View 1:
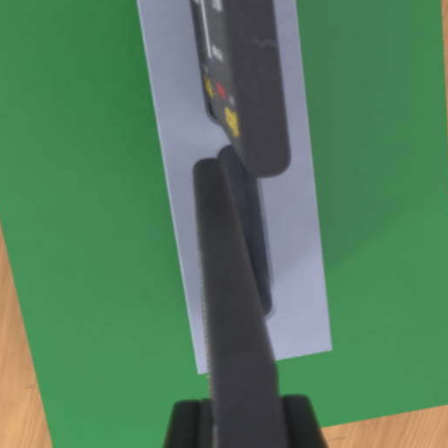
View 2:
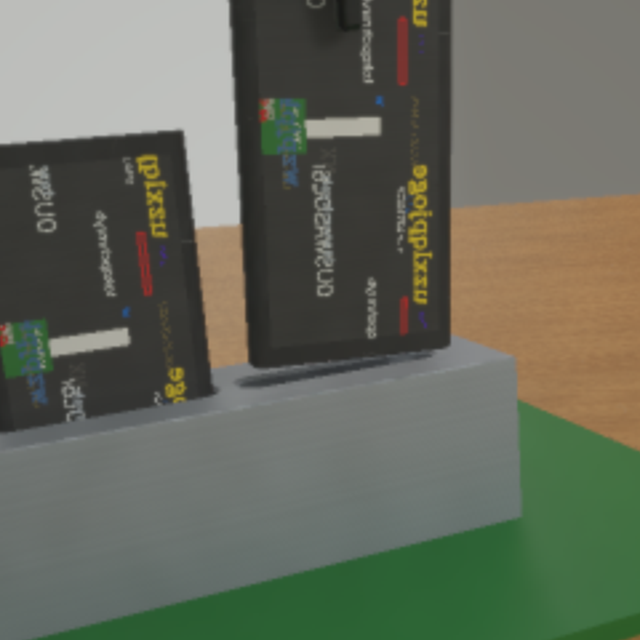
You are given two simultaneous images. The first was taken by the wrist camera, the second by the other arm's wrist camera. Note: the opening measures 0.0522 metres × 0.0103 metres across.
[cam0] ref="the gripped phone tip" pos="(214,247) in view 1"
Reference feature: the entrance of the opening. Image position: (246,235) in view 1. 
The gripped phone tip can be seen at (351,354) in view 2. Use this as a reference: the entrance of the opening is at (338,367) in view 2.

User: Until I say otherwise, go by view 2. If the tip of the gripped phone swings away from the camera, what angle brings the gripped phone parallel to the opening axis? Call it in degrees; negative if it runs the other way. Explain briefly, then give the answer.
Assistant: If it were straight, the gripped phone would be seen about 76° from end-on
It's seen about 75° from end-on
Its rear end leans 76 - 75 = 1° nearer to the camera, so its tip points further from the camera
Final answer: -1

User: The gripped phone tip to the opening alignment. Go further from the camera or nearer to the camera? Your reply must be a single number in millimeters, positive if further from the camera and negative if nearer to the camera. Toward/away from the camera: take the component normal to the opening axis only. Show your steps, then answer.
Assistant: View 2: tip at (351,354), opening at (338,367)
View 1: tip at (214,247), opening at (246,235)
Let g be the gap along the axis, d the offset away from view 2's camera, and s the offset to the right in view 2
s ≈ 3.5 mm
In view 2 it looks 2.8 mm out along the axis: 0.97 g + 0.25 d = 2.8
In view 1 it looks -9.2 mm across the axis (right is positive): 0.81 d - 0.59 s = -9.2
Solving: g = 5.2 mm, d = -8.8 mm
Final answer: 8.8

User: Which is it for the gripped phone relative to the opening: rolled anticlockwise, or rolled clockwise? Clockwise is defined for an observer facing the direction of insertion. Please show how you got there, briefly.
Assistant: Across its tip, its midline runs from (251,365) to (445,344)
Matched to the opening, that would run from (254,367) to (442,342)
So it's rolled about 4° clockwise
Final answer: clockwise

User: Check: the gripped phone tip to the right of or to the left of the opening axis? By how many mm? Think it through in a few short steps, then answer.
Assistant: Tip at (351,354), opening at (338,367)
Gap along the axis ≈ 5.1 mm
Pushed straight in, it lands at (353,374)
Its miss has a component of 14.2 px to the right
Scale that way ≈ 4.03 px/mm
Offset = 14.2 / 4.03 = 3.5 mm
Final answer: 3.5 mm right

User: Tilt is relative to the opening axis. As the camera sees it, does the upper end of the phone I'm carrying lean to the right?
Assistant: Yes
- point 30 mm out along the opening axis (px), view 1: (263,276)
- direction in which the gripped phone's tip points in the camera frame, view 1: [-0.06, -0.31, 0.95]
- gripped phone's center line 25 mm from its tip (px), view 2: (349,252)
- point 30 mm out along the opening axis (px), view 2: (328,248)
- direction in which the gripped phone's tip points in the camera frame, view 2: [0.02, 0.96, 0.28]
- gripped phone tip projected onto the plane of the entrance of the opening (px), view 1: (212,241)
